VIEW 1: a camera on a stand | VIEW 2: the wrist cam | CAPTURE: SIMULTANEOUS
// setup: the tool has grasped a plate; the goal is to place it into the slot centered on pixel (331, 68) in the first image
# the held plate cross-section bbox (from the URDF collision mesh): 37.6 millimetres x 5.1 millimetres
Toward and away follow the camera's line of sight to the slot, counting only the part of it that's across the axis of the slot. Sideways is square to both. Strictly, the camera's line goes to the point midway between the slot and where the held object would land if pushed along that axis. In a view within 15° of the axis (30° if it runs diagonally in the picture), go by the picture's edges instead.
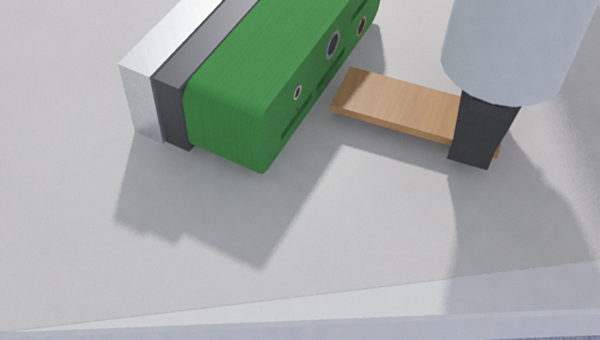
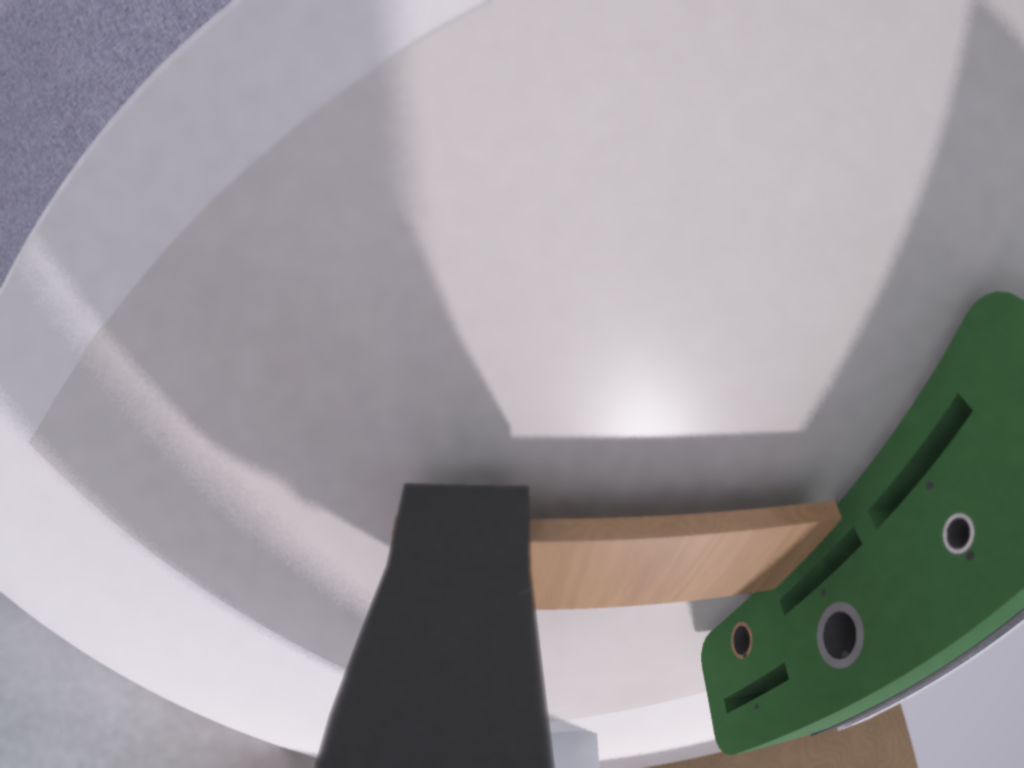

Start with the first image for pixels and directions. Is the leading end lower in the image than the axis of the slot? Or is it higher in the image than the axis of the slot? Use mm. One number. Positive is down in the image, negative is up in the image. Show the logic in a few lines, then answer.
Leading end at (340, 88), slot at (331, 68)
Gap along the axis ≈ 11.0 mm
Pushed straight in, it lands at (324, 81)
Its miss has a component of 14.8 px down in the image
Scale that way ≈ 1.66 px/mm
Offset = 14.8 / 1.66 = 8.9 mm
So: +8.9

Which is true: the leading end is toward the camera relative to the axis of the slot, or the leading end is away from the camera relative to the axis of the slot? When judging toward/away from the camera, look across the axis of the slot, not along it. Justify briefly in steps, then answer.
The first image: leading end at (340, 88), slot at (331, 68)
The second image: leading end at (803, 549), slot at (817, 575)
Let g be the gap along the axis, d the offset away from the first image's camera, and s the offset downward in the first image
s ≈ 8.9 mm
In the first image it looks 9.5 mm out along the axis: 0.96 g + 0.28 d = 9.5
In the second image it looks 3.7 mm out along the axis: 0.73 g + 0.65 d - 0.22 s = 3.7
Solving: g = 10.9 mm, d = -3.6 mm
So: Toward

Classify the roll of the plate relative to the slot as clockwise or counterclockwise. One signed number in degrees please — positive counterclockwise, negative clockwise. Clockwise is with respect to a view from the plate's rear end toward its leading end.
-4

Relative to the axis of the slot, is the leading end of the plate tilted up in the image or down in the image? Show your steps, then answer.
Leading end at (340, 88)
50 mm back along its center line: (421, 110)
If it were straight, that would be at (417, 118)
The difference has a component of 8.3 px up in the image
At about 1.72 px/mm, that's 8.3 / 1.72 = 4.8 mm
Its rear end leans asin(4.8 / 50) = 6° that way, so its leading end points down in the image
So: Down

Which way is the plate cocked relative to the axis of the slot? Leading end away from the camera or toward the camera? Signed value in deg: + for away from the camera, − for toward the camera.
-5

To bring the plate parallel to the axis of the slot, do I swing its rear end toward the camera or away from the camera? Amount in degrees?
Toward, 5 degrees
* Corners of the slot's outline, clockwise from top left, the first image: (344, 46), (344, 53), (316, 91), (316, 84)
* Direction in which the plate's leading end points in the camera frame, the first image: [-0.94, -0.29, 0.19]
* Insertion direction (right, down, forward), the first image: [-0.88, -0.38, 0.27]
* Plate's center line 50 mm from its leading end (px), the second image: (621, 568)
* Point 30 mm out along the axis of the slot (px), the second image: (732, 583)
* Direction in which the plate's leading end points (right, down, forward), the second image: [1.00, 0.01, 0.00]
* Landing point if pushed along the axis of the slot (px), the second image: (831, 547)

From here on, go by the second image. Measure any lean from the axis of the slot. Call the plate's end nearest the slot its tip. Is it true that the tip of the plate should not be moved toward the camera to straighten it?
Yes
